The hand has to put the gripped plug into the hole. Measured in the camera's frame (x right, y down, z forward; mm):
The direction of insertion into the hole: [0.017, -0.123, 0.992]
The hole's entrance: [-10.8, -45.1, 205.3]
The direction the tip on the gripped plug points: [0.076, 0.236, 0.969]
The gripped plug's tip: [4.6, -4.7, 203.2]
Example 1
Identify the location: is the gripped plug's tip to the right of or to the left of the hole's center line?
Right

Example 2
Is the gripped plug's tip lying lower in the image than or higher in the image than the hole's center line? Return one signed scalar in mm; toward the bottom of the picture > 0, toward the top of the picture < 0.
39.9

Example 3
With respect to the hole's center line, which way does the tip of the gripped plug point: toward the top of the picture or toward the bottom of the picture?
Down

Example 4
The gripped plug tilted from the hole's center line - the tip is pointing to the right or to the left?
Right
